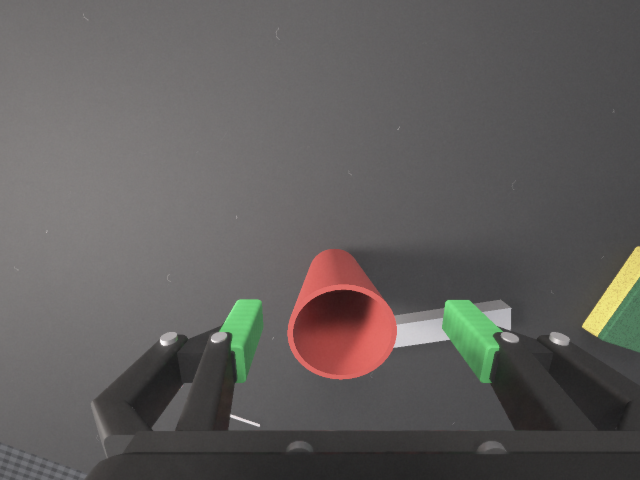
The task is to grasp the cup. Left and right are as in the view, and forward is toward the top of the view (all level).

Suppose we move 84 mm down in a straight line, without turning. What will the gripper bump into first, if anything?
Nothing
